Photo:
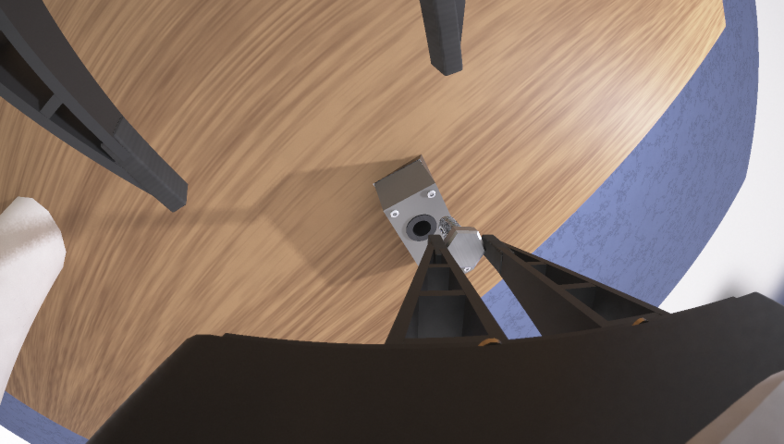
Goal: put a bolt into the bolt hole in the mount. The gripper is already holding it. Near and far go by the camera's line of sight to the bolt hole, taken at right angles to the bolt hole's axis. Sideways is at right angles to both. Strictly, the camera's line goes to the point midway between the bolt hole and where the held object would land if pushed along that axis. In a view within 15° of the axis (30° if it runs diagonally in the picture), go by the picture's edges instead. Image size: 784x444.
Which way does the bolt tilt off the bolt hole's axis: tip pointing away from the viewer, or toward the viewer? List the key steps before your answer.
If it were straight, the bolt would be seen about 41° from end-on
It's seen about 15° from end-on
Its tail end leans 41 - 15 = 26° toward the viewer, so its tip points away from the viewer
=> away
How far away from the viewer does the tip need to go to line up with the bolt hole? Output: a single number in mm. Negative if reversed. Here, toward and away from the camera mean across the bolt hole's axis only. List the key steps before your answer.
Tip at [447, 224], bolt hole at [421, 228]
Gap along the axis ≈ 11.7 mm
Pushed straight in, it lands at [441, 214]
Its miss has a component of 2.8 px toward the viewer
Scale that way ≈ 1.14 px/mm
Offset = 2.8 / 1.14 = 2.5 mm
=> 2.5
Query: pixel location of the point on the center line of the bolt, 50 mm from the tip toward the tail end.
[462, 245]
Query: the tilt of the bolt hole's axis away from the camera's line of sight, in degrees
39 degrees
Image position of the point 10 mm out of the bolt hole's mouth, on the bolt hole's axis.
[426, 237]
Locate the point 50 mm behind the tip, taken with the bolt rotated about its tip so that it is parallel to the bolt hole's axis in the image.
[477, 276]
